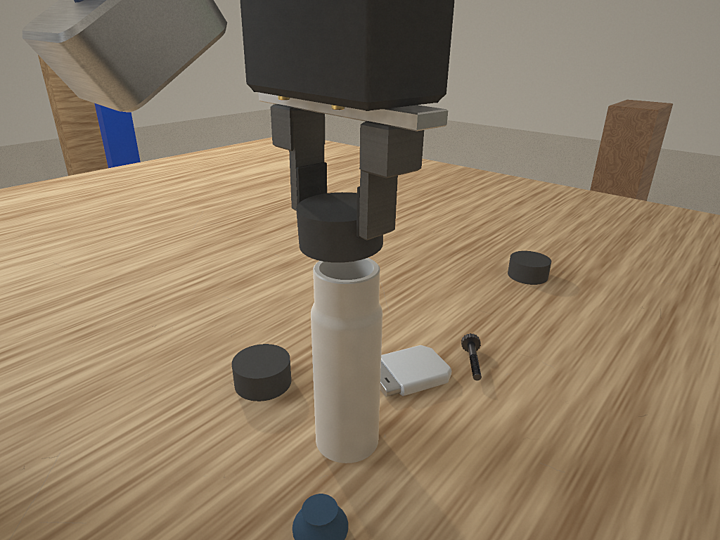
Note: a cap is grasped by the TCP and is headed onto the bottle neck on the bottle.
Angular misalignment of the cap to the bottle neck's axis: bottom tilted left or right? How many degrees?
right, 2°

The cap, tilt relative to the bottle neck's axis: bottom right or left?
right

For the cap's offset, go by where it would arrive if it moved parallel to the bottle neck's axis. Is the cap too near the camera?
Yes

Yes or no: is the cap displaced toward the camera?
Yes

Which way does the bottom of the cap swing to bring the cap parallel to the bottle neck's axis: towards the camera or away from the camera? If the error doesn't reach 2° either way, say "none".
none

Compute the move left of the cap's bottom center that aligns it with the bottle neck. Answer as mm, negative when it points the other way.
-2.5

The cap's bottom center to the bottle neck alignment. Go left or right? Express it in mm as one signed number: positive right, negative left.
2.5

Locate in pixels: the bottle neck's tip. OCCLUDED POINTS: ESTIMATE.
(346, 267)

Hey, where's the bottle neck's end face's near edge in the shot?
(346, 282)

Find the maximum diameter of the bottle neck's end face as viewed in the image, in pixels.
64 px

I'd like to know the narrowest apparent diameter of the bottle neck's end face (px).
28 px

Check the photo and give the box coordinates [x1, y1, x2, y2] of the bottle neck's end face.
[314, 254, 378, 282]

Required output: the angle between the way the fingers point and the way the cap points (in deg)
3°

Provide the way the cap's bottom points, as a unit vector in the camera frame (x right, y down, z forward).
[0.02, 0.89, 0.46]

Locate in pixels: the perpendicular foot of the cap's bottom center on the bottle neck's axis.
(346, 235)

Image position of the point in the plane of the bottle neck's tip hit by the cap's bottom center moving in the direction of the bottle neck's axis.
(341, 277)
